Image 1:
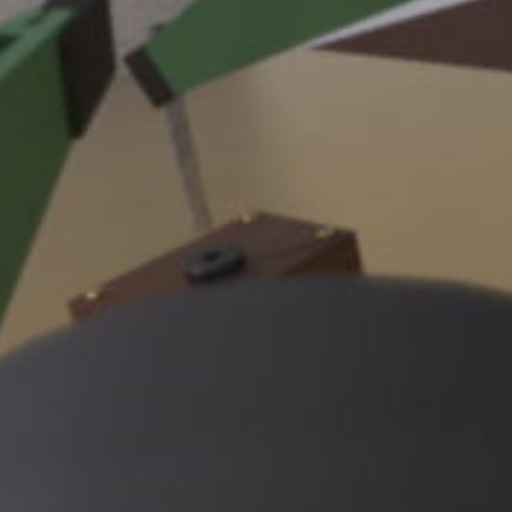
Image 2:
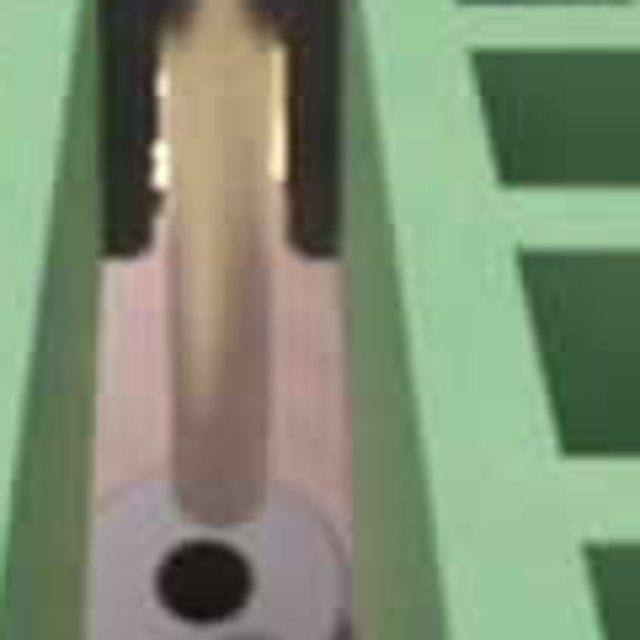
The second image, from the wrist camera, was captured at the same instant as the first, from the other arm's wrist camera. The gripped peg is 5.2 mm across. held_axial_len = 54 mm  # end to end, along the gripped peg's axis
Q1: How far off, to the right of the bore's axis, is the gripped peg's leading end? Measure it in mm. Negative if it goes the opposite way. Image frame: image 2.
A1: 1
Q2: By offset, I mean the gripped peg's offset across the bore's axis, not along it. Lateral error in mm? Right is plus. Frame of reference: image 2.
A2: 1 mm
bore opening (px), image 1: (212, 256)
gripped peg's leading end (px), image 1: (203, 229)
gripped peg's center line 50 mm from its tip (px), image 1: (158, 39)
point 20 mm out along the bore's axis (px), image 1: (195, 181)
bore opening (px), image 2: (204, 581)
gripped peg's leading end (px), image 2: (220, 487)
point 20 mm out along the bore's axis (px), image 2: (203, 362)
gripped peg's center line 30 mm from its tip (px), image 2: (220, 119)
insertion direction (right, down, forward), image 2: [0.00, 0.72, 0.69]
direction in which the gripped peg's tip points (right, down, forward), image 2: [0.00, 0.72, 0.69]
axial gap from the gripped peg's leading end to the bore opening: 7 mm
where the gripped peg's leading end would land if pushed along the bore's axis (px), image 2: (220, 562)
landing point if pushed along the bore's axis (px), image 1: (209, 255)
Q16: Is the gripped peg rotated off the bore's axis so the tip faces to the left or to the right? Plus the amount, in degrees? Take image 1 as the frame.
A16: 0°
